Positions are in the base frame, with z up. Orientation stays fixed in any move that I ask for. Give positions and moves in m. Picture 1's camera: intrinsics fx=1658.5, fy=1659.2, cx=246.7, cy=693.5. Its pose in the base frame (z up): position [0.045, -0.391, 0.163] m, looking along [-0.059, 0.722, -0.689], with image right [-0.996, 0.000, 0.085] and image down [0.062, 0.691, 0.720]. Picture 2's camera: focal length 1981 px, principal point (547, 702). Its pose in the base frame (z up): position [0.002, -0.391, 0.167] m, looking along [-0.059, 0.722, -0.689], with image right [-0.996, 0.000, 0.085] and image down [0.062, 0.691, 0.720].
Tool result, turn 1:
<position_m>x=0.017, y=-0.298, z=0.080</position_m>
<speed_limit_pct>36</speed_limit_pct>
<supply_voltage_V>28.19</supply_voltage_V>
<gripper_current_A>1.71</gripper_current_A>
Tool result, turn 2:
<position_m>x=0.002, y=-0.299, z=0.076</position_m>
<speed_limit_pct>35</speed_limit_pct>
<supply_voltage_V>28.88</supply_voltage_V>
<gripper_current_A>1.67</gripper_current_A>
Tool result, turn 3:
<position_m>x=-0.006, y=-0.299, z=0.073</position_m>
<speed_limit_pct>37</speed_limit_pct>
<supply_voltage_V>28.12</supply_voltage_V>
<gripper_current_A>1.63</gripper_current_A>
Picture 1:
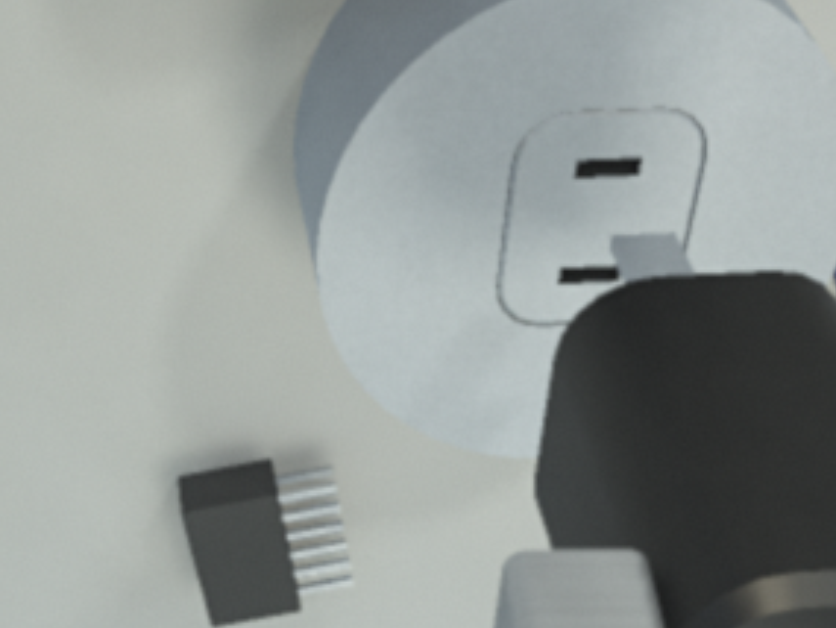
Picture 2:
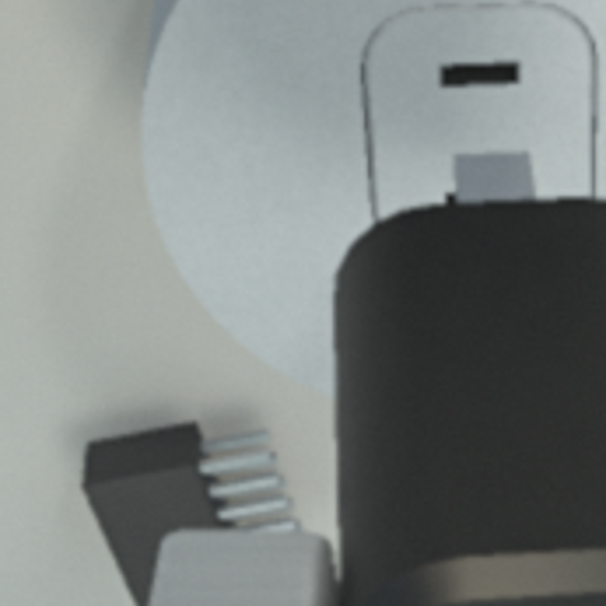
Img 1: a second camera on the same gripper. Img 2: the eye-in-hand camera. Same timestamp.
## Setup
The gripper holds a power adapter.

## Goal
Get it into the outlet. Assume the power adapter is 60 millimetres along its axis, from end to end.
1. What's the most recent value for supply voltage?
28.12 V
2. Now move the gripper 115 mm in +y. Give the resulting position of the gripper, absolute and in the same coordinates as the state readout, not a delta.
x=-0.006, y=-0.184, z=0.073
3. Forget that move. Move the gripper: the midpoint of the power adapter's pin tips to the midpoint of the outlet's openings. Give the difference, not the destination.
x=0.000, y=0.000, z=-0.014
